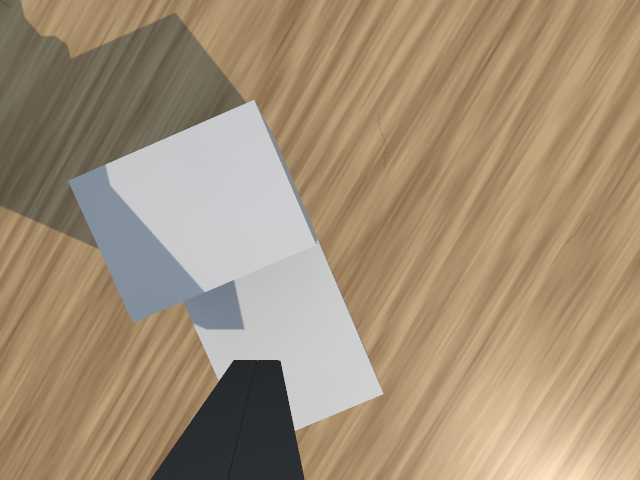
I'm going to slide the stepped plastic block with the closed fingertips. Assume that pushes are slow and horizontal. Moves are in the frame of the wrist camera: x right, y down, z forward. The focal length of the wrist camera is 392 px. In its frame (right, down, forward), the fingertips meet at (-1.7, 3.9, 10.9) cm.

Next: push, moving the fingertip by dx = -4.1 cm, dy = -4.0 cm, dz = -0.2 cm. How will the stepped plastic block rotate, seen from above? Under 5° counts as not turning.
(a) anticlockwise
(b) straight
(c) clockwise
c

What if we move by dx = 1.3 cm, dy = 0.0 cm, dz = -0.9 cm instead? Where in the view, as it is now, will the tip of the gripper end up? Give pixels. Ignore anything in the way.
(303, 392)

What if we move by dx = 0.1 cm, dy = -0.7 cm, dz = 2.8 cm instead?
(274, 332)

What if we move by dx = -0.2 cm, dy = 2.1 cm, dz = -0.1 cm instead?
(250, 455)
